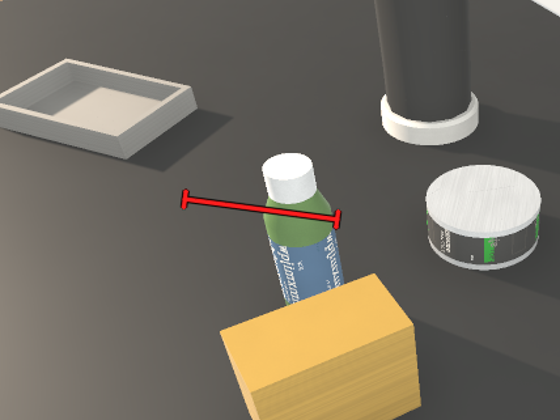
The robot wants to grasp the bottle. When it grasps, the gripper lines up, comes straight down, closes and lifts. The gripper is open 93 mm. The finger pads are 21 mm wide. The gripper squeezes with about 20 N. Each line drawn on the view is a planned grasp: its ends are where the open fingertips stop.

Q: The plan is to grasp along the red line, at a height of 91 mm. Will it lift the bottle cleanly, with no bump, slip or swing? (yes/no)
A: no
